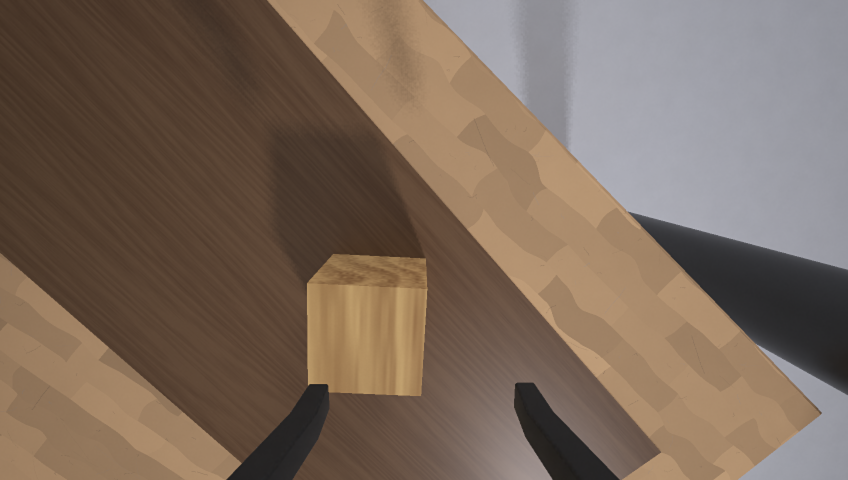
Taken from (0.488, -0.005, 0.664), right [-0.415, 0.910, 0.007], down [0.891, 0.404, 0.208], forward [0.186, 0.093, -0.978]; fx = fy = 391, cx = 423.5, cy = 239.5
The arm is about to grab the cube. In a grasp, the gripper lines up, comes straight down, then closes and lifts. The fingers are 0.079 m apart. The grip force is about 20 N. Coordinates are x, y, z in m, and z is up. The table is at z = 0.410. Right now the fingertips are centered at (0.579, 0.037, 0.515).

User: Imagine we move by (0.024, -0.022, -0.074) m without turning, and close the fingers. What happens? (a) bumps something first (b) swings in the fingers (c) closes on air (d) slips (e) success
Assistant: e

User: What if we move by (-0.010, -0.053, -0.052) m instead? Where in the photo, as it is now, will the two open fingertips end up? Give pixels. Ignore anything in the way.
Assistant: (266, 288) and (413, 287)

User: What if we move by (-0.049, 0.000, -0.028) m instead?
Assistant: (381, 276) and (548, 275)
